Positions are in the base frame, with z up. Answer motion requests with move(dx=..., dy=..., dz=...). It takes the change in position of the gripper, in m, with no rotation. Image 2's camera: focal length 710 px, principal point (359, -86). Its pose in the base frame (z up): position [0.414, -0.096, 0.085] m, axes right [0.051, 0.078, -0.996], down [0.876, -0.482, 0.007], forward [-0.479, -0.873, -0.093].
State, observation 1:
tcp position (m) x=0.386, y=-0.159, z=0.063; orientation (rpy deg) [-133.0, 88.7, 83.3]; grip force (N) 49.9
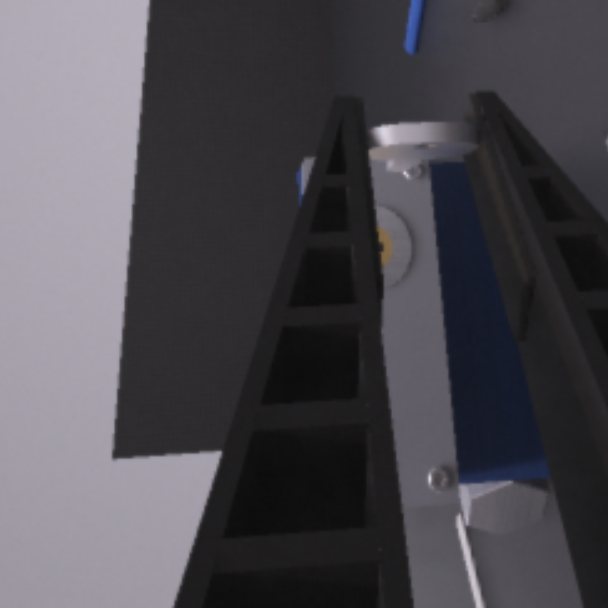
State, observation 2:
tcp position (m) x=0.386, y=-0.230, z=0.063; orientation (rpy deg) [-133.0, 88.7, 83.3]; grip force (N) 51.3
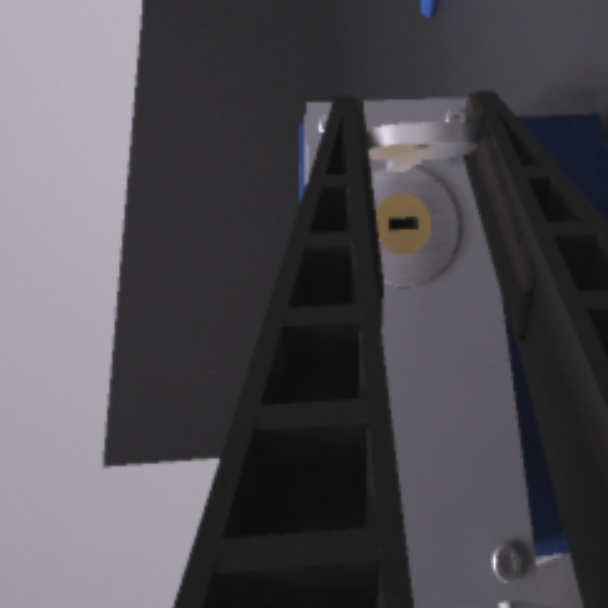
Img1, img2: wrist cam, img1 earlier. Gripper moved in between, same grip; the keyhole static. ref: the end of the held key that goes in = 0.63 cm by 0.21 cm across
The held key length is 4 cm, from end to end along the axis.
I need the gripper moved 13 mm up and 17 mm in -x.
move(dx=-0.017, dy=0.000, dz=0.013)
